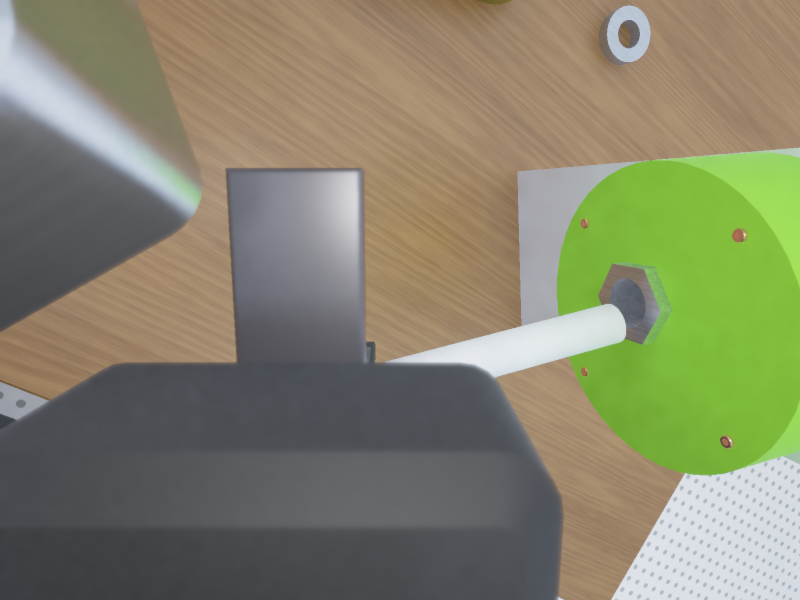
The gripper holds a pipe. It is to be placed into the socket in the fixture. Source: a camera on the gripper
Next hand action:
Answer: Swing the pipe's tail end 4° up in the image and 5° towards the camera, pivoting on its tip. Shift the pipe 5.9 mm up in the image and 1.6 mm towards the camera. Then slide it straight in.
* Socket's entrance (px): [626, 303]
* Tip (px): [612, 323]
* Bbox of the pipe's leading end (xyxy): [600, 303, 626, 342]
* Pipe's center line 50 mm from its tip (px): [479, 359]
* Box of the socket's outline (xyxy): [609, 278, 645, 327]
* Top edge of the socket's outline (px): [621, 278]
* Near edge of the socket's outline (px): [644, 299]
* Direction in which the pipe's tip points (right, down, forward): [0.95, -0.22, 0.20]

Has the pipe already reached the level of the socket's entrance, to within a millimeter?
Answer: No
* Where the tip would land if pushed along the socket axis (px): [627, 320]
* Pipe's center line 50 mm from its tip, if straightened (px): [482, 346]
